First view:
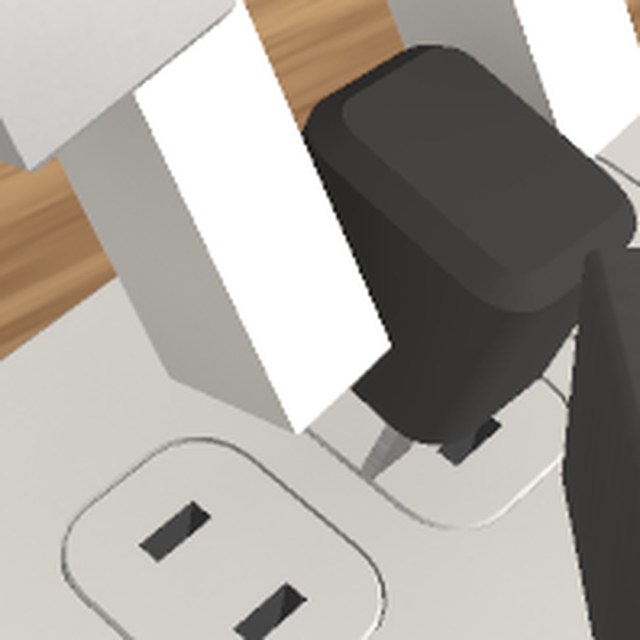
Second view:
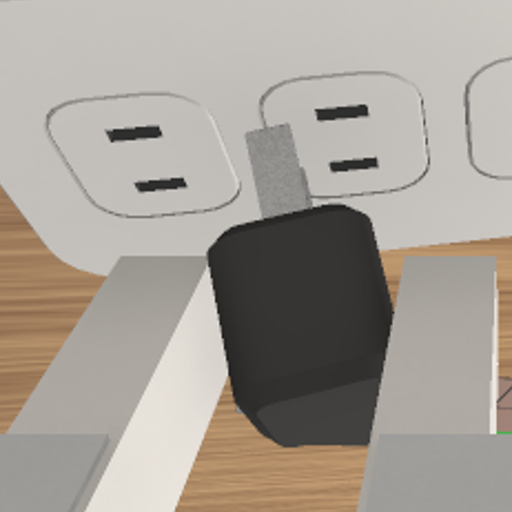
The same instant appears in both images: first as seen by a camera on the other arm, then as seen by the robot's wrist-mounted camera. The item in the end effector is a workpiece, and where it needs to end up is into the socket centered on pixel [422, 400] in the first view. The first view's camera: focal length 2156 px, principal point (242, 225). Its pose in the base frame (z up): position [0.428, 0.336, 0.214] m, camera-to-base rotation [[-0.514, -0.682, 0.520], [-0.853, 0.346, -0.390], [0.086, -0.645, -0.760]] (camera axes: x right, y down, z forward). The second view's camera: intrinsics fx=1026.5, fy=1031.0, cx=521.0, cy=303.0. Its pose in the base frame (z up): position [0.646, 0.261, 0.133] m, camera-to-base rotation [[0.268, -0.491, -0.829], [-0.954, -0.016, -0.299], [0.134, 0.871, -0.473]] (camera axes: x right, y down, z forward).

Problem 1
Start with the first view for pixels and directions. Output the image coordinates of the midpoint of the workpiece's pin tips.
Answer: (337, 419)

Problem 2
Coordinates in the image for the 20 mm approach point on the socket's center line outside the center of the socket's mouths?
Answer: (453, 280)

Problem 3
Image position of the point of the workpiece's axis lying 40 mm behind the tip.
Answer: (479, 161)

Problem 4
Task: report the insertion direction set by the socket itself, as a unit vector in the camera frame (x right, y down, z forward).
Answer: [-0.09, 0.64, 0.76]

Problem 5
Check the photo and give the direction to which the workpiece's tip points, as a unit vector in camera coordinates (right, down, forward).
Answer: [-0.28, 0.63, 0.73]

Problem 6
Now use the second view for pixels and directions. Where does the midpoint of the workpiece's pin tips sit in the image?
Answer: (275, 151)

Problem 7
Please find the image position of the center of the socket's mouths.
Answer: (348, 139)

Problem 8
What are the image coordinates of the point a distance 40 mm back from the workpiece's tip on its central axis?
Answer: (332, 408)

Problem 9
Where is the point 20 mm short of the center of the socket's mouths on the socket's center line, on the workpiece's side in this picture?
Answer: (355, 252)

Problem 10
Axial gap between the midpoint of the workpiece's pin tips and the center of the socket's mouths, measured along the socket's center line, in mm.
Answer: 3.3 mm

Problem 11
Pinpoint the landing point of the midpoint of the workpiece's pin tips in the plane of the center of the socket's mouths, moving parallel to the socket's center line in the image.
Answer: (275, 133)

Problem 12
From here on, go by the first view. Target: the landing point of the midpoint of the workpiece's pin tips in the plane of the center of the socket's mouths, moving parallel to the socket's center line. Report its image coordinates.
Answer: (333, 438)

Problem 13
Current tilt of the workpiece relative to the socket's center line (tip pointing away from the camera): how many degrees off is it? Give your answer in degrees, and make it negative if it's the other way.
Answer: -3

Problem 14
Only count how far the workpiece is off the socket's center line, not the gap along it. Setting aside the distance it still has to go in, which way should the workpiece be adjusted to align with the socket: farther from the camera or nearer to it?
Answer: Farther

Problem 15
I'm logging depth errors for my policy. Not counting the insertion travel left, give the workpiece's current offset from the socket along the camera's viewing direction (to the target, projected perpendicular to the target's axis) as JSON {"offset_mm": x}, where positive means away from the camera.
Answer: {"offset_mm": -7.3}

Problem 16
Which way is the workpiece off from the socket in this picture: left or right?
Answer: left

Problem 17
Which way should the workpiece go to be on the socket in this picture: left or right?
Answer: right

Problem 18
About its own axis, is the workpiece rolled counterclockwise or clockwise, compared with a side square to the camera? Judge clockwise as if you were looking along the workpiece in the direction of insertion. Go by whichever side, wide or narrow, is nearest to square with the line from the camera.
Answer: clockwise
